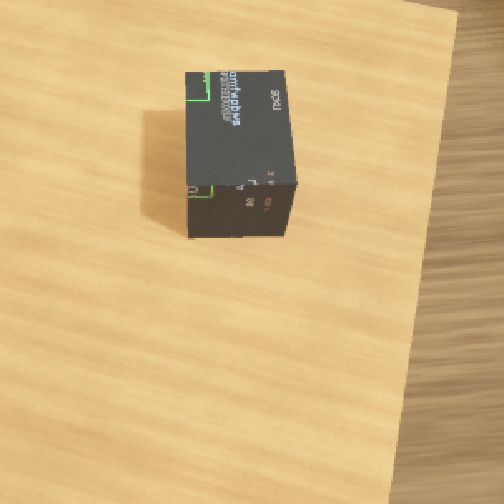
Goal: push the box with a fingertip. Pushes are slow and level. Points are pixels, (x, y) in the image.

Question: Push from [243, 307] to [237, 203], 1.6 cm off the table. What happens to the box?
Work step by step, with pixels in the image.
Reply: In the image, it goes mostly up.
The center of mass is at [235, 155]. Projected to the push's height, it's at [234, 163].
The push's line passes through the center of mass.
Pushing up, through the center of mass, slides it with almost no turn.
Answer: It slides along with almost no turn.
